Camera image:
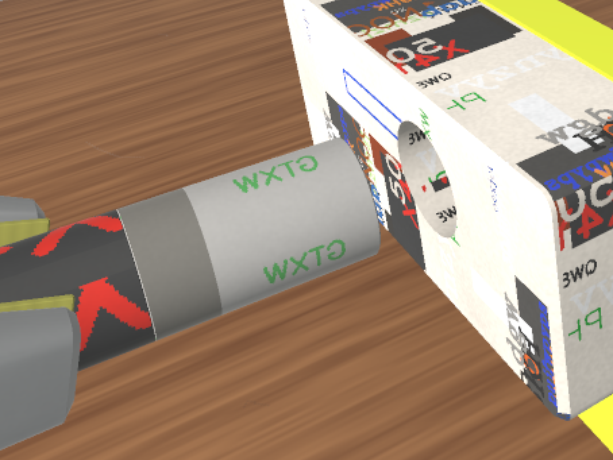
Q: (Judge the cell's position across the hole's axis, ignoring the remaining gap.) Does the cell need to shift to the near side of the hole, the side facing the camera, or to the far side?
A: near
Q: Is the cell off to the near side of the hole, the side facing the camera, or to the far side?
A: far
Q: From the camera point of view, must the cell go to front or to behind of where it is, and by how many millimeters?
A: To front, 1 mm
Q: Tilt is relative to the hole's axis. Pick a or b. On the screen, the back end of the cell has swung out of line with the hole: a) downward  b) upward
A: b
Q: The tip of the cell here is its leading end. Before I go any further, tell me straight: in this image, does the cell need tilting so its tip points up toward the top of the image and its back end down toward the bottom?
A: Yes
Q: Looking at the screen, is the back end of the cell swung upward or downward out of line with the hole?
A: upward
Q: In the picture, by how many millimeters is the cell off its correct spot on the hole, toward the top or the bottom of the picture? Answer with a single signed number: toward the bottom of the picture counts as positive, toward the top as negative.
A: -2 mm
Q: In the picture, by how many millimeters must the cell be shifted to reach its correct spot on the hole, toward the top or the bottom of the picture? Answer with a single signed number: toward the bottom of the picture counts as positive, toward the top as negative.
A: +2 mm
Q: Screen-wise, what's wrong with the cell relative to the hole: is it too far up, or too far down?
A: It's too far up on the screen.
